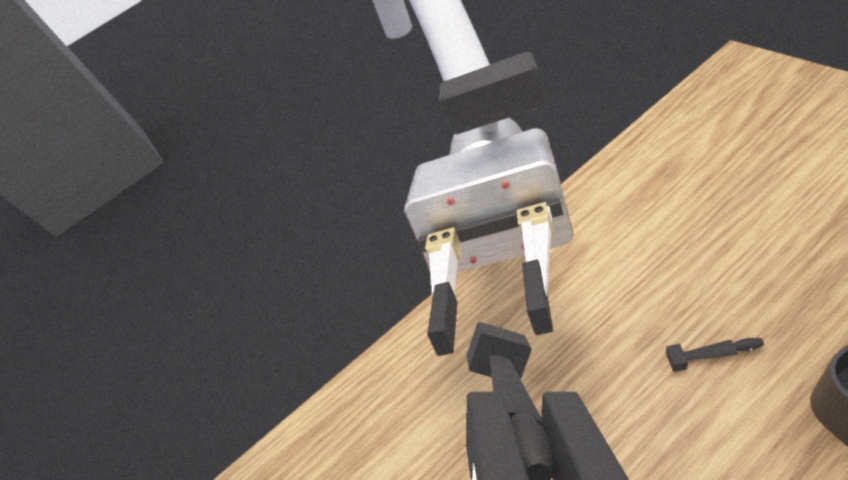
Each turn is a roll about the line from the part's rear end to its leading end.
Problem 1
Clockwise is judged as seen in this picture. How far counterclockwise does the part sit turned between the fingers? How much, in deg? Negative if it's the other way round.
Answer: -17
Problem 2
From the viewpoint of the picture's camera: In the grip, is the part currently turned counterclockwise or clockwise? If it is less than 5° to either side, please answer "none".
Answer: clockwise
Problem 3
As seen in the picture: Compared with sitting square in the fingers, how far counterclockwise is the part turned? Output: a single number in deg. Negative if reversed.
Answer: -17
